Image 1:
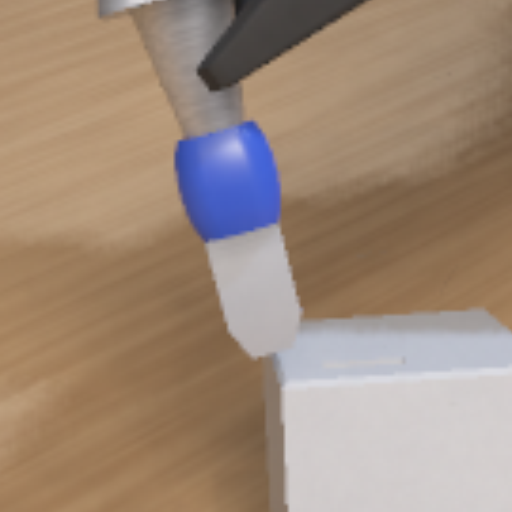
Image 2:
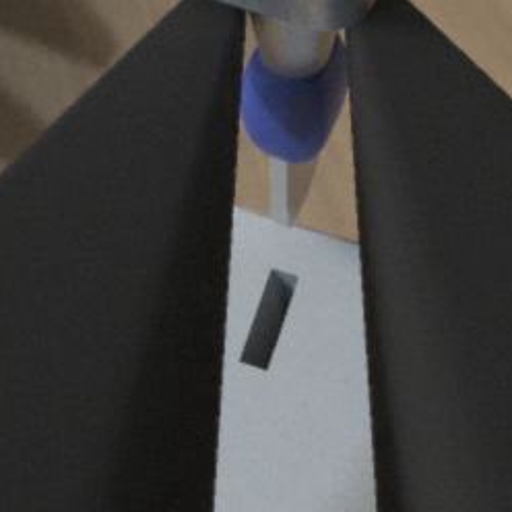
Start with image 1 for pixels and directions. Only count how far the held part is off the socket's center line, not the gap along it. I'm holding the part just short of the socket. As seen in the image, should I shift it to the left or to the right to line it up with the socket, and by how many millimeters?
To the right, 12 mm

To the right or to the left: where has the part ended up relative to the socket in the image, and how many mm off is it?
To the left, 12 mm

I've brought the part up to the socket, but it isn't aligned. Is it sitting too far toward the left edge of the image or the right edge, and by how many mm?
The left edge, 12 mm

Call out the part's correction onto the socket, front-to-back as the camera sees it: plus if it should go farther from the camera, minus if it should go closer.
+2 mm

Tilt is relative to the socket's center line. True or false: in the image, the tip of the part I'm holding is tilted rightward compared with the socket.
True

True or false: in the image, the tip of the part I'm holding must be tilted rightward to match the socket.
False
